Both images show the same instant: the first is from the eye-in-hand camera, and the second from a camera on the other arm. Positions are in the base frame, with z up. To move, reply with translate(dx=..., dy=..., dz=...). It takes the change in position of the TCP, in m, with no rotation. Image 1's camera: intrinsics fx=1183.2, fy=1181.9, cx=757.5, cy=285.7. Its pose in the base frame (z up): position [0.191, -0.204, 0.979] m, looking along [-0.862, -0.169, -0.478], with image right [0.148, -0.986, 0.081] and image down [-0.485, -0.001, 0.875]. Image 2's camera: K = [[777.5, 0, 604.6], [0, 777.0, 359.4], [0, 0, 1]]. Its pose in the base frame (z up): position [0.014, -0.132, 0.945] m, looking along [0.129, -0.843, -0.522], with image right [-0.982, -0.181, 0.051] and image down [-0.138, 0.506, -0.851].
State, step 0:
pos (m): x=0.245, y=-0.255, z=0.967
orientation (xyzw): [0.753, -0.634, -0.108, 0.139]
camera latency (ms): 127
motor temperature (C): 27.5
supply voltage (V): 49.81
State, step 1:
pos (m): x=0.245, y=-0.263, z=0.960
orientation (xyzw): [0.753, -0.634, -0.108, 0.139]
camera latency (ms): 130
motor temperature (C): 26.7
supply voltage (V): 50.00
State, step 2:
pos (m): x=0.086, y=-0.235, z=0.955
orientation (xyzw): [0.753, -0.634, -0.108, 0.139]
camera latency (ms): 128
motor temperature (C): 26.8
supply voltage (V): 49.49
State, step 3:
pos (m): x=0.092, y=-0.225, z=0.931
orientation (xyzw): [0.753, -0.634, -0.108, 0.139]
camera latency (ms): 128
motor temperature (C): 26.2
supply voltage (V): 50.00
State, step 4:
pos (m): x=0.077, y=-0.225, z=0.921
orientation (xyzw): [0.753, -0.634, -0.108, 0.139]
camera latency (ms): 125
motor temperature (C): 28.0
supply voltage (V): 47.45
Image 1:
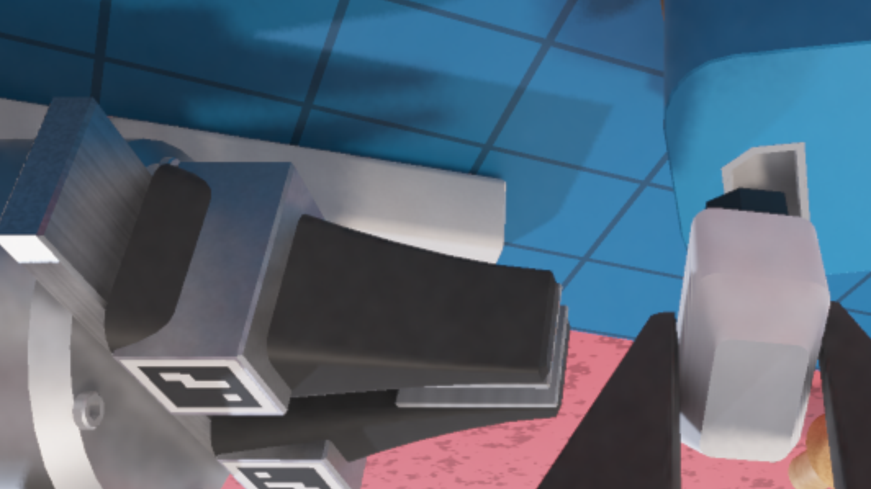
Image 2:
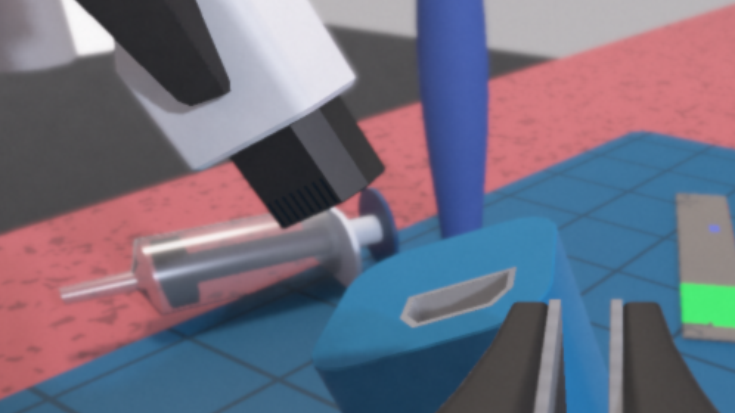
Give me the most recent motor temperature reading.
28.0 C
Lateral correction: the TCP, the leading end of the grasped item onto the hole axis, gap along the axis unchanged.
translate(dx=-0.008, dy=-0.006, dz=0.003)
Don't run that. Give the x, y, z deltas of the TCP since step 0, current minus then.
x=-0.168, y=0.030, z=-0.046
